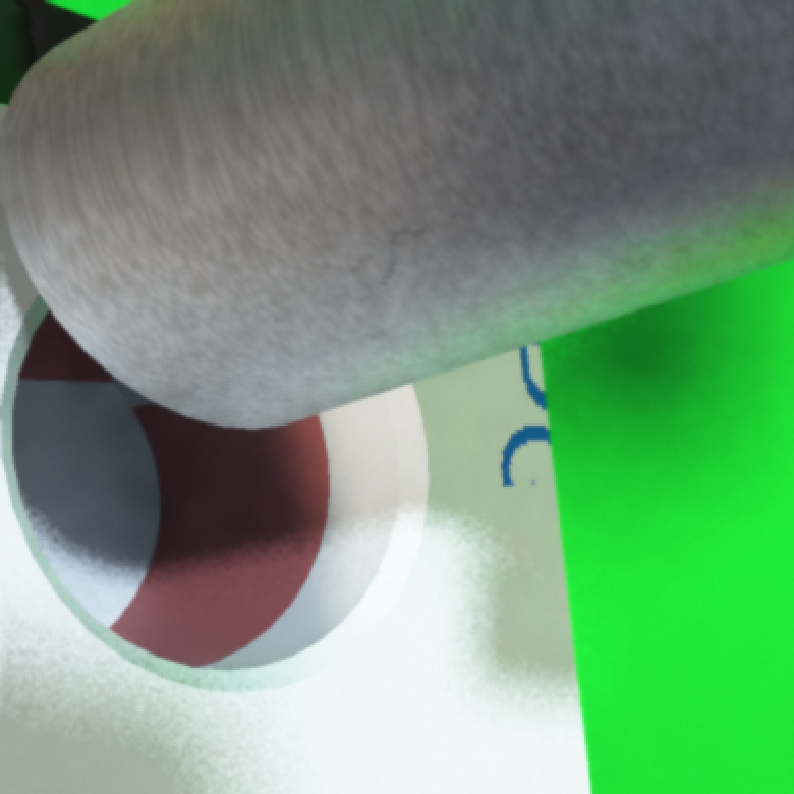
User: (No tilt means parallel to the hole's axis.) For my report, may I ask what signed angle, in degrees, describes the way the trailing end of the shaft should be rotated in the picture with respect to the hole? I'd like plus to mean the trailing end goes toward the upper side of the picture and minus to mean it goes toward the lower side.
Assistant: -6.0°

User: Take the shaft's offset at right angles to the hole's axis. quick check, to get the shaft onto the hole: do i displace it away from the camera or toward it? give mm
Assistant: away from the camera, 2.1 mm

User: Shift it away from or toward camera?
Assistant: Away

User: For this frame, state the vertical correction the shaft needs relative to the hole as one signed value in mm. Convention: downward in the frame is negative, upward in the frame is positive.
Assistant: -12.8 mm
